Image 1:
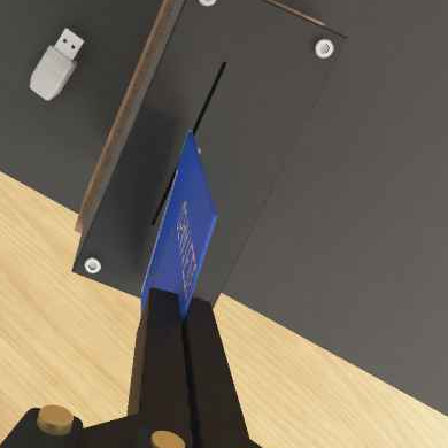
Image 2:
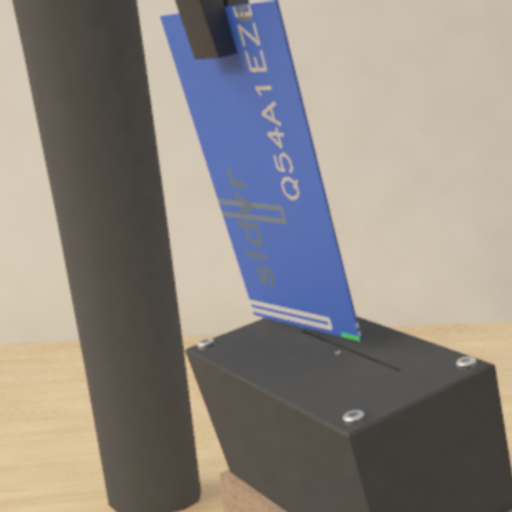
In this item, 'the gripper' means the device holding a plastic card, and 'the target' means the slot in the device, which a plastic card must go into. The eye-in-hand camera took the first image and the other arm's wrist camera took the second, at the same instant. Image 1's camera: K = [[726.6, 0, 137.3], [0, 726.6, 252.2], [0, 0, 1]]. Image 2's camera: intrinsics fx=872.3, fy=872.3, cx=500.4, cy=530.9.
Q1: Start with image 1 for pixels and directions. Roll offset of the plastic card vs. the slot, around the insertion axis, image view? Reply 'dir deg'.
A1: ccw 8
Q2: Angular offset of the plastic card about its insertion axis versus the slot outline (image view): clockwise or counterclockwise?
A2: counterclockwise
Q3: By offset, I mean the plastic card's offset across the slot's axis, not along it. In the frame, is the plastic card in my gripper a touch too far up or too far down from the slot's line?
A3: down
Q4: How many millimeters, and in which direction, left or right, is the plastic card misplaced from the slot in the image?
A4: 6 mm, left
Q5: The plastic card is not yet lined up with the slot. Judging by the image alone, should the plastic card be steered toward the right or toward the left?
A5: Toward the right
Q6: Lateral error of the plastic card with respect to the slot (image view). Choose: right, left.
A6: Left
